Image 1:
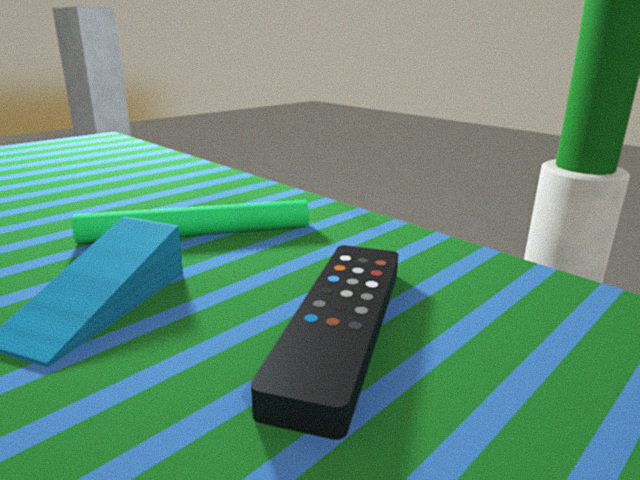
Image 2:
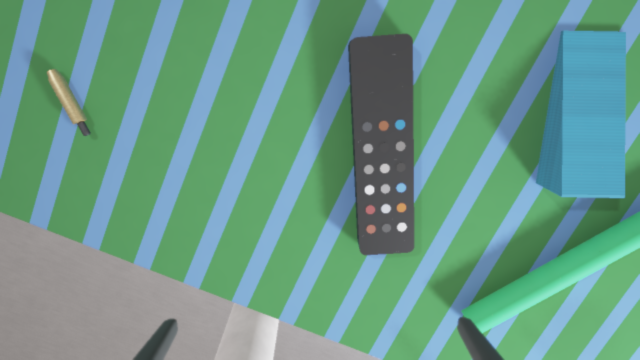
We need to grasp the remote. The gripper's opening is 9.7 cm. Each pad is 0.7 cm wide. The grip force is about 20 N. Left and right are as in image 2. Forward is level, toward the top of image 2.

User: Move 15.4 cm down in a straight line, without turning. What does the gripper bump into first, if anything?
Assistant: Nothing
